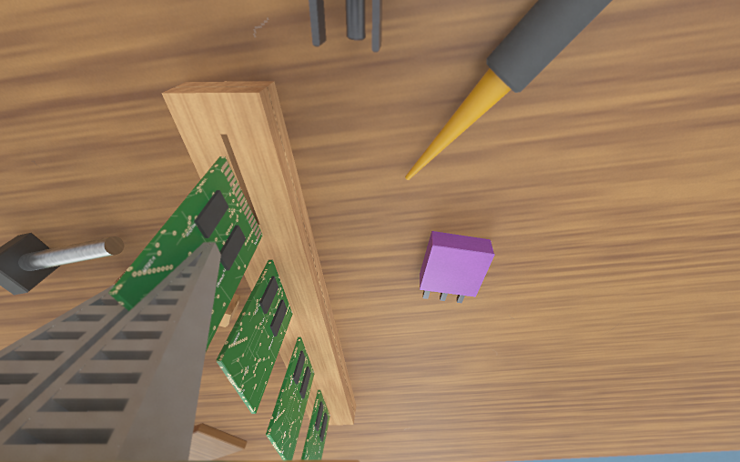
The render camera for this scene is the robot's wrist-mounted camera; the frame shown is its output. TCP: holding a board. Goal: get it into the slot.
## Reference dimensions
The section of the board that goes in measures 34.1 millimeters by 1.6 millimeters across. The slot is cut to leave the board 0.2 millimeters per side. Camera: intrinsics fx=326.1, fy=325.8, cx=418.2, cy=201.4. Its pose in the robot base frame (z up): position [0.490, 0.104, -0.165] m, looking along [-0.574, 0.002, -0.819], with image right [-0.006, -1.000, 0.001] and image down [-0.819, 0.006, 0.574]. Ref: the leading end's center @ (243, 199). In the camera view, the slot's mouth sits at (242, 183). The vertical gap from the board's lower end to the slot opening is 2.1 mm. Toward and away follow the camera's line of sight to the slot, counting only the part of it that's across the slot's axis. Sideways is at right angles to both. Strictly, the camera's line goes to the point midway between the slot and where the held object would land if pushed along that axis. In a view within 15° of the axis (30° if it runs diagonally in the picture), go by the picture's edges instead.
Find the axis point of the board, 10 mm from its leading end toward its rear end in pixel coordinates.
(230, 221)
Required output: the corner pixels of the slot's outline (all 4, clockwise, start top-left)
(220, 134), (226, 134), (260, 224), (254, 224)
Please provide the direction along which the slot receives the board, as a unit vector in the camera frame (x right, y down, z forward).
[0.00, -0.57, 0.82]
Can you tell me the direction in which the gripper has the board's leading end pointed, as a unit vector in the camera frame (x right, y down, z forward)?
[0.01, -0.67, 0.75]
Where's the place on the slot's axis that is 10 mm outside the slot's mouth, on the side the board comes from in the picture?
(227, 201)
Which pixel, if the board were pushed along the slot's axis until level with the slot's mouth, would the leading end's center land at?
(246, 195)
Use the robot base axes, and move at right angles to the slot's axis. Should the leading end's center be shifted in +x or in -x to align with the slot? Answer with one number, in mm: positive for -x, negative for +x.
-4.8
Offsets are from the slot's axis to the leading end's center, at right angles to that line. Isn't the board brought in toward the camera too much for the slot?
No
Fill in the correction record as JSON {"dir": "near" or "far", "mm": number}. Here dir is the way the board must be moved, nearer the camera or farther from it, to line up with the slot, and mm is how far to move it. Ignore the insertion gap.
{"dir": "near", "mm": 3.3}
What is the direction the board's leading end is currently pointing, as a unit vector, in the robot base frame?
[0.12, -0.01, -0.99]
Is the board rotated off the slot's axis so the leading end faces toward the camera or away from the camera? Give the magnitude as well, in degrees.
5° toward
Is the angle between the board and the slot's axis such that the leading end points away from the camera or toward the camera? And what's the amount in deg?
5° toward
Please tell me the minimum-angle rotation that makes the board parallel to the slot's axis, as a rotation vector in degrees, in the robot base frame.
[0, 7, 0]
